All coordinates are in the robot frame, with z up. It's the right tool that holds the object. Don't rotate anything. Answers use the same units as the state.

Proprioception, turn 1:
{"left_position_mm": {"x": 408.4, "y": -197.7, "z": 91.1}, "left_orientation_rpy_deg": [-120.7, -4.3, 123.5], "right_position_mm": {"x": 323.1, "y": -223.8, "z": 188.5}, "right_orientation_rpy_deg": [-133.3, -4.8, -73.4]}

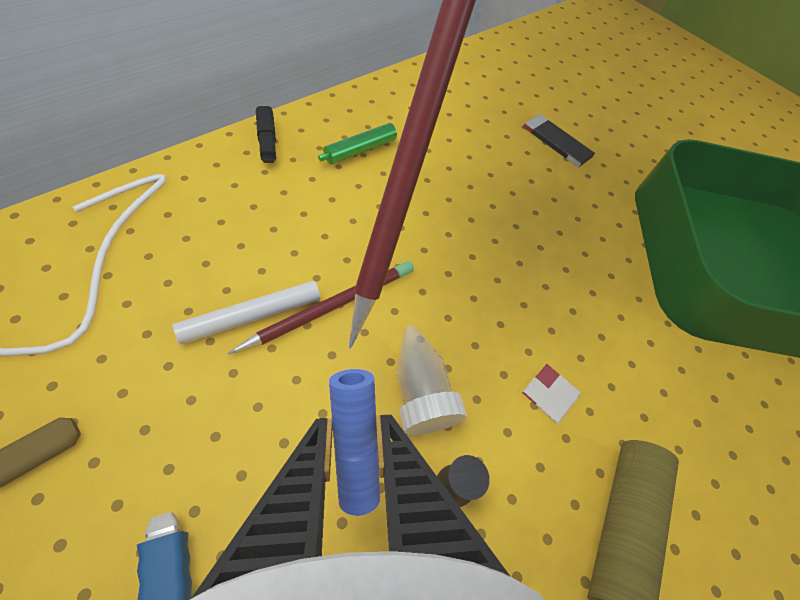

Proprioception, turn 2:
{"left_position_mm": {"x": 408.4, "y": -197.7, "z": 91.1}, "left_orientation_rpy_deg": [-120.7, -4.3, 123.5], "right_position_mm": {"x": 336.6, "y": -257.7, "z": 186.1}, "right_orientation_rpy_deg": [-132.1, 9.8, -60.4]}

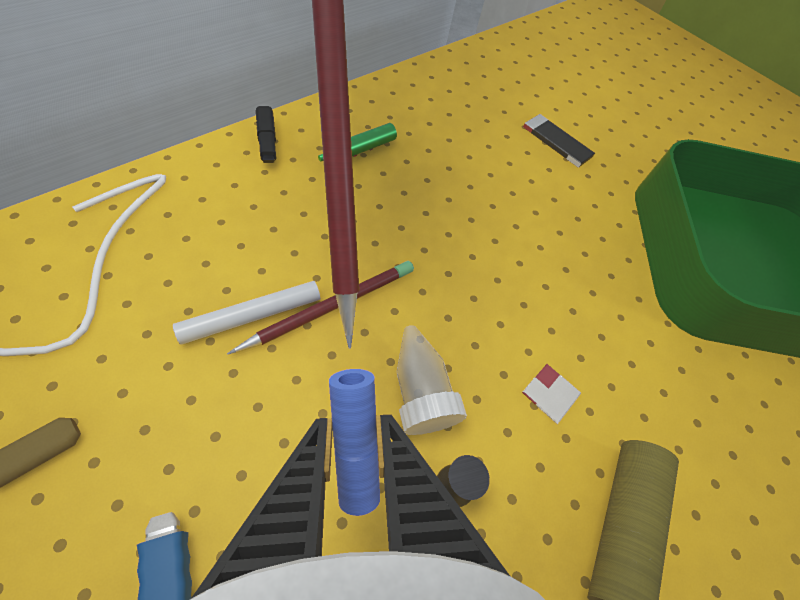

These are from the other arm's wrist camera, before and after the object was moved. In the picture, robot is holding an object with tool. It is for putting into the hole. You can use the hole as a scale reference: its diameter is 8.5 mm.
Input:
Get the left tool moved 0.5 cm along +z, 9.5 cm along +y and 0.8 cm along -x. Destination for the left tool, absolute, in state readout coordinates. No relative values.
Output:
{"x": 400.4, "y": -102.7, "z": 96.1}
